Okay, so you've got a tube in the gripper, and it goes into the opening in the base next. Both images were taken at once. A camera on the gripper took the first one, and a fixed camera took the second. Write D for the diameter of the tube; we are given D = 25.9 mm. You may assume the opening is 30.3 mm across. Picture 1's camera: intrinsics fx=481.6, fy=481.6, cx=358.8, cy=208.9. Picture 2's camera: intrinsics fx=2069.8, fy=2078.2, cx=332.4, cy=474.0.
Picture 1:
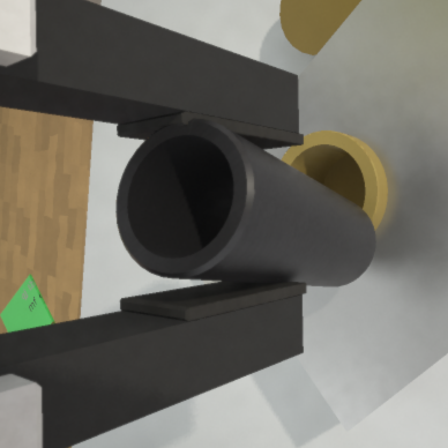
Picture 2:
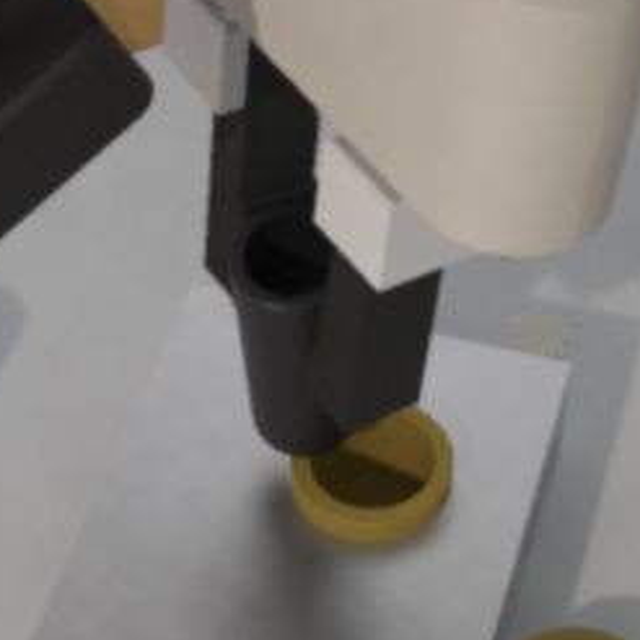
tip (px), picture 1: [333, 242]
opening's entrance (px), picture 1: [322, 192]
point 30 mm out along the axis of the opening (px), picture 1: [264, 188]
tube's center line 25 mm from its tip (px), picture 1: [297, 231]
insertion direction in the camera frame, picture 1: [0.44, 0.00, 0.90]
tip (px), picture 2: [305, 408]
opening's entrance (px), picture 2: [371, 458]
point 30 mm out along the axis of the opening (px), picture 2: [373, 375]
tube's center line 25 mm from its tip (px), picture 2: [300, 357]
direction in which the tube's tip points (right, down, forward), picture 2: [0.03, 0.42, 0.90]
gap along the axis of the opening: 9 mm
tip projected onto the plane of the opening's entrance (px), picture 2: [306, 432]
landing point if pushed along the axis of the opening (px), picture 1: [347, 240]
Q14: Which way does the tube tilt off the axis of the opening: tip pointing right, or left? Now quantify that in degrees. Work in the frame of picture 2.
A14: 1.7° right
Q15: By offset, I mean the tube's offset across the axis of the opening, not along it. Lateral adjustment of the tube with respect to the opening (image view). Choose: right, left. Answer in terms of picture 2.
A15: Right
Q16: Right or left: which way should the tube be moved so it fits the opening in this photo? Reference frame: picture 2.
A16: right
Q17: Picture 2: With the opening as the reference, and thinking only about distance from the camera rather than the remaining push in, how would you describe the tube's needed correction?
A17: Closer to the camera
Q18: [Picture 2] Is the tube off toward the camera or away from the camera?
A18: away from the camera
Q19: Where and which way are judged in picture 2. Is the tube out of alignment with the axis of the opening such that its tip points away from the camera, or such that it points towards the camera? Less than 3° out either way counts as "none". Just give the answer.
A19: away
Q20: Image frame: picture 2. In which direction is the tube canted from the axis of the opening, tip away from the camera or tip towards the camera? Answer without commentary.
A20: away
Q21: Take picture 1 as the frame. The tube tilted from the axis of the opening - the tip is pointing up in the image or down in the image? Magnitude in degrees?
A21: 9.7° down
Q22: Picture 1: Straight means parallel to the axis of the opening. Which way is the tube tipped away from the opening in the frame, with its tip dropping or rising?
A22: dropping
